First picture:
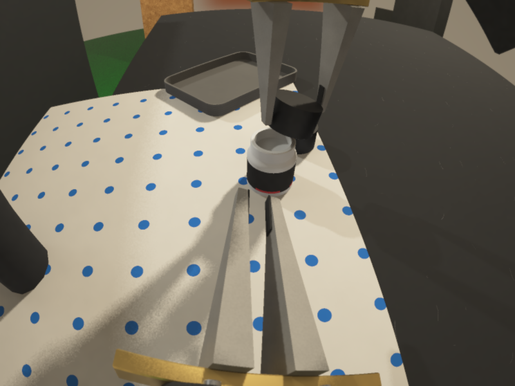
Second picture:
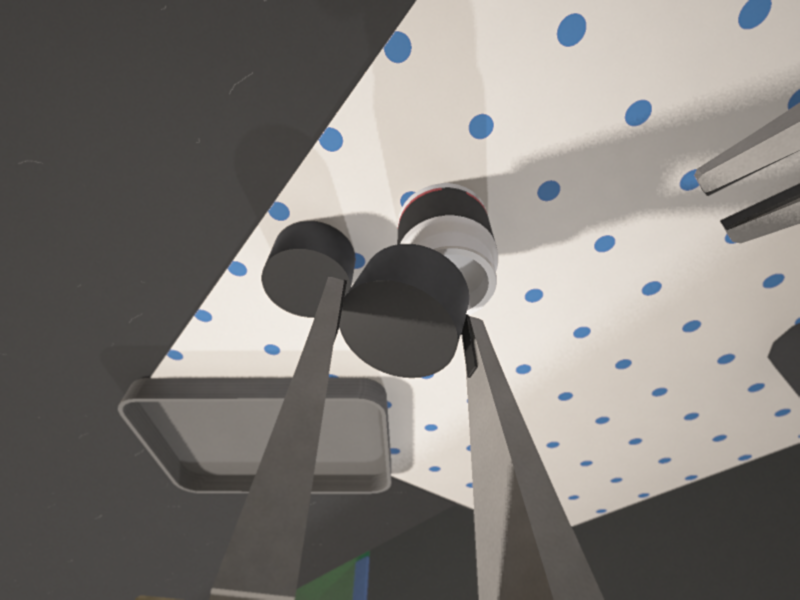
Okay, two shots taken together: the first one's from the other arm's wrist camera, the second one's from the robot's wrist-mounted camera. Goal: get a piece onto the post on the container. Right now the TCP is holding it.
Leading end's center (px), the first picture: [289, 126]
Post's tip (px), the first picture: [273, 139]
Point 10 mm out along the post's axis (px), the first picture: [274, 129]
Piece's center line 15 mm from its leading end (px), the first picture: [295, 109]
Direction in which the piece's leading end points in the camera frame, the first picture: [-0.27, 0.74, 0.61]
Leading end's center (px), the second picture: [414, 292]
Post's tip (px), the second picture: [449, 286]
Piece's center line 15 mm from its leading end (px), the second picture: [403, 317]
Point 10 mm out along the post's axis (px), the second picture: [451, 303]
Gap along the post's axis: 8.5 mm
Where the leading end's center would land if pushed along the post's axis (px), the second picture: [414, 277]
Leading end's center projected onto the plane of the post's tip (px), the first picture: [287, 134]

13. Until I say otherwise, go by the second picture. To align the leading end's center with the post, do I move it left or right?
Right

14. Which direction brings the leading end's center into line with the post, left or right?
Right

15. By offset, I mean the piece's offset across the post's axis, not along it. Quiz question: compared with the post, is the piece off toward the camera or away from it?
Toward it

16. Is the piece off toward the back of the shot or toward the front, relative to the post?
Toward the front

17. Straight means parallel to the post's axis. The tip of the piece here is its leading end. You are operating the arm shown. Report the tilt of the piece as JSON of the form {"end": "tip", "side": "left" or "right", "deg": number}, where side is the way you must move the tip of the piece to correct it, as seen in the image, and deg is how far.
{"end": "tip", "side": "left", "deg": 14.8}

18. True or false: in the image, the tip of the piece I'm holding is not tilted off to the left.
True

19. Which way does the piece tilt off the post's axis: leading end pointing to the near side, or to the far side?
Far side

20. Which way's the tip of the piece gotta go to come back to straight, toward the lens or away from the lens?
Toward
